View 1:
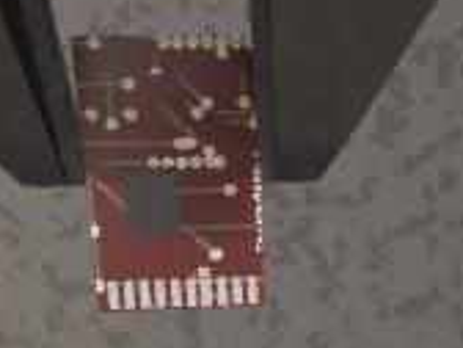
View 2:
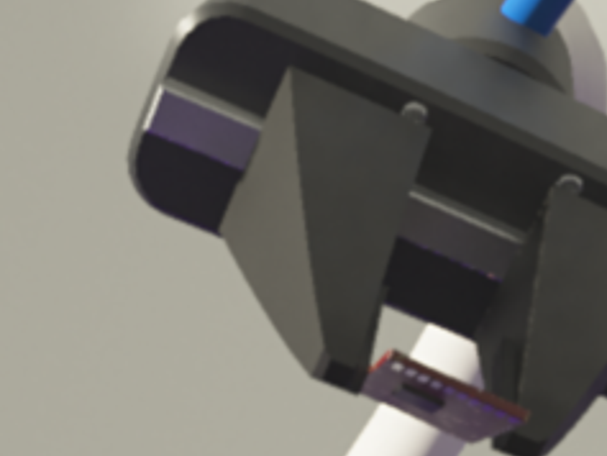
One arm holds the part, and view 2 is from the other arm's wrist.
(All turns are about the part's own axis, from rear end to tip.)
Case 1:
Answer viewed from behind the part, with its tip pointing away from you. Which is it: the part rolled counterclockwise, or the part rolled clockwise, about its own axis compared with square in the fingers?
counterclockwise
